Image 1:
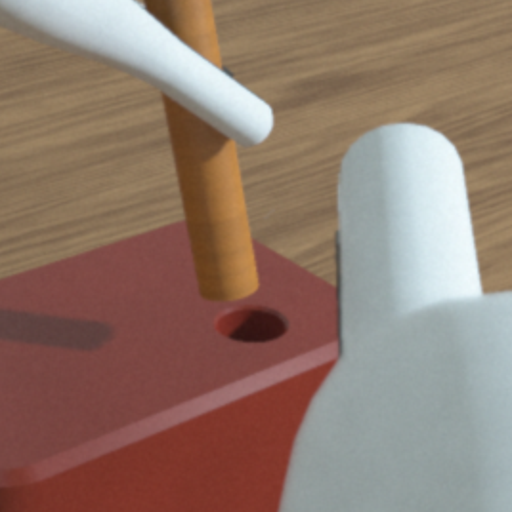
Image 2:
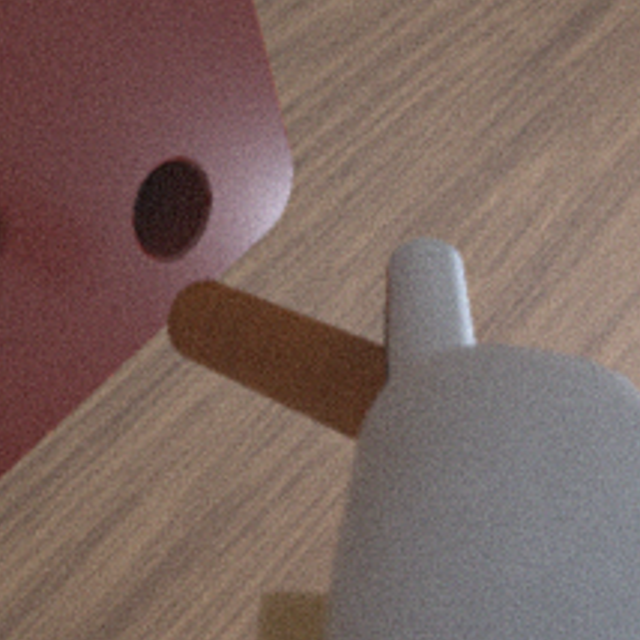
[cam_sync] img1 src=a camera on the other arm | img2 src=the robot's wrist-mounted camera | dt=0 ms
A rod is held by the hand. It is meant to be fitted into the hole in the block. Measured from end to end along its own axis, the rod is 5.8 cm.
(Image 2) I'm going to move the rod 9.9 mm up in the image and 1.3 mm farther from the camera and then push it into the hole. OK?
No. Swing the rod's tail end 2 deg down in the image and 12 deg farther from the camera, pivoting on its tip. Then make that move, and guide it straight in.
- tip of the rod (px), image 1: (229, 288)
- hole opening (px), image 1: (251, 323)
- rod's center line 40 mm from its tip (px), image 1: (181, 27)
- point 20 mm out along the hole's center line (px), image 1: (256, 211)
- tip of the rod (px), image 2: (202, 320)
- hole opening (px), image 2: (173, 210)
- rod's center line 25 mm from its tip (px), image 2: (356, 387)
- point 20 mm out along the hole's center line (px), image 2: (304, 265)
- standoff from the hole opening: 11.2 mm
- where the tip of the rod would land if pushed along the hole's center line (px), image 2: (134, 287)
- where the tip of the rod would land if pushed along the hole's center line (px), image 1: (227, 351)
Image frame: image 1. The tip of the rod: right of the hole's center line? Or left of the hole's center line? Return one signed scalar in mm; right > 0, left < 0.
-3.7
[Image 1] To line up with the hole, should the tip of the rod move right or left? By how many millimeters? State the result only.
right, 3.7 mm
